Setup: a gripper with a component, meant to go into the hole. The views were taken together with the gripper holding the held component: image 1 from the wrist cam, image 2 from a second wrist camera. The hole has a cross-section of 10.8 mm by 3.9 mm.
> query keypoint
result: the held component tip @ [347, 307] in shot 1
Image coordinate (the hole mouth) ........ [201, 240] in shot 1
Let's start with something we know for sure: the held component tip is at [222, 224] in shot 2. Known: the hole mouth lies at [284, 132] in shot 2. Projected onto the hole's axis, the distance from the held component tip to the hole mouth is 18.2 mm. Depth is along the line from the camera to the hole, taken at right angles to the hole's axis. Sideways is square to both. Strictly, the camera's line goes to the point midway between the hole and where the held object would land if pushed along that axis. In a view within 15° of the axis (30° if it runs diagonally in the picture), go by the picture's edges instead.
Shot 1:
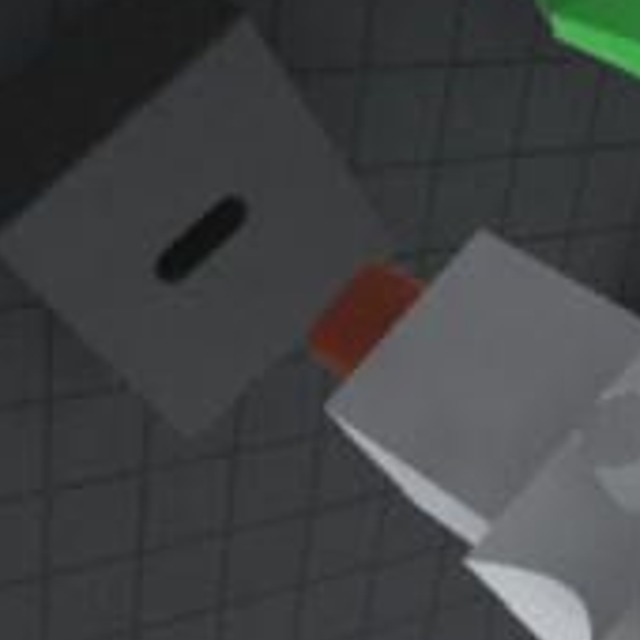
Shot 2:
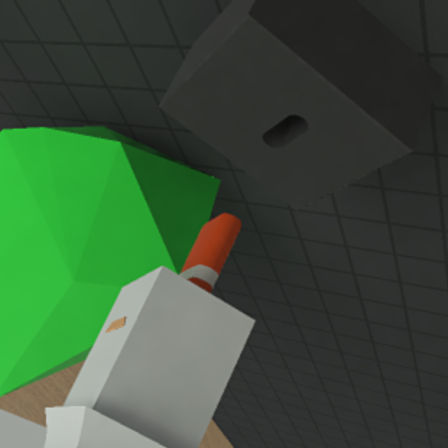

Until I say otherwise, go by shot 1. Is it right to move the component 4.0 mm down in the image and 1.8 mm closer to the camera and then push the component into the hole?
No. Swing the component's rear end 5° down in the image, pivoting on its tip. Roll it 3° clockwise, as seen from its rear end. Then make that move, and push it straight in.

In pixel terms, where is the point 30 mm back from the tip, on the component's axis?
[570, 450]

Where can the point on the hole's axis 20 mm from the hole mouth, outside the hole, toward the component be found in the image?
[318, 341]

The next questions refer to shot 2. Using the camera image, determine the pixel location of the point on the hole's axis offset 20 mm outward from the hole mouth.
[237, 230]

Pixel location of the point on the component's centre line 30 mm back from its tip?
[141, 393]

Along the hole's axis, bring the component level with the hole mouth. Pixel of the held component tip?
[265, 137]

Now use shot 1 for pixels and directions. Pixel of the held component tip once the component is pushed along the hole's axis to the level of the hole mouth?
[241, 218]
